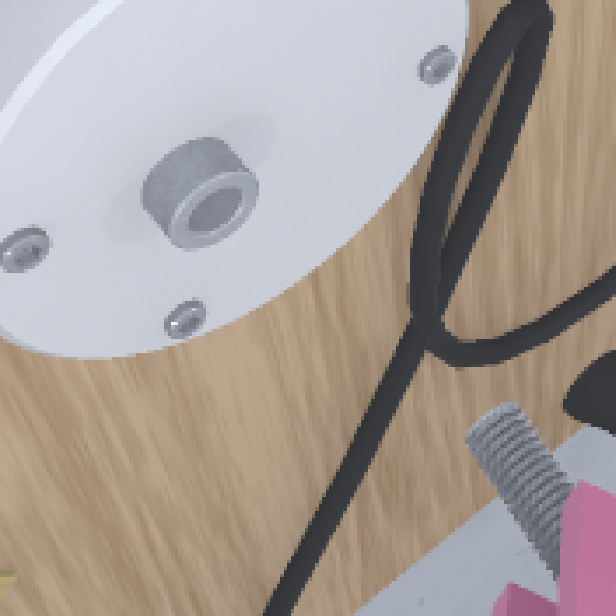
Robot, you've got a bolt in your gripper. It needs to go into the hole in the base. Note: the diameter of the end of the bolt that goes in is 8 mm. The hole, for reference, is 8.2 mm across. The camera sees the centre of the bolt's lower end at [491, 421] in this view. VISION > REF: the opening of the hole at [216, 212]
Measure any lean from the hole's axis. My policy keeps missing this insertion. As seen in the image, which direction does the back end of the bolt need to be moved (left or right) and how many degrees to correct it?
Right, 7 degrees
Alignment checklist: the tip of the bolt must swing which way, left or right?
left
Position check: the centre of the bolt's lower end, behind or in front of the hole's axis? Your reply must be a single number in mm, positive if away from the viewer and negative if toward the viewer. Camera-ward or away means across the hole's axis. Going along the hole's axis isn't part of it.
-6.6
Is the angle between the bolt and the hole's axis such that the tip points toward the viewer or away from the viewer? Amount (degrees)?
5 deg toward
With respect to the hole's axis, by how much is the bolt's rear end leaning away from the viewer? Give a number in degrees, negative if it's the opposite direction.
+5
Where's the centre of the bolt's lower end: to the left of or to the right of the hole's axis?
Right
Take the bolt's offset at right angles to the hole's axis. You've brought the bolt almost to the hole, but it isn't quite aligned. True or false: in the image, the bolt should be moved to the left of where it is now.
True
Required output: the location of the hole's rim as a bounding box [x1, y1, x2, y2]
[190, 189, 242, 235]
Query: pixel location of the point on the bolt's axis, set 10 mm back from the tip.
[537, 491]
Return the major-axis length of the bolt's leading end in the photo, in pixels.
66
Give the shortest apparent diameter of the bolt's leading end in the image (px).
19
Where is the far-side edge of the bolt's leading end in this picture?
[496, 428]
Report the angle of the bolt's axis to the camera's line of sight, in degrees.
73
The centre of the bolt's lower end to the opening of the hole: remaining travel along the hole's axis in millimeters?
52.7 mm
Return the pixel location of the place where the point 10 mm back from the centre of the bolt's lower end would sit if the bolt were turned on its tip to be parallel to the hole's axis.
[545, 482]
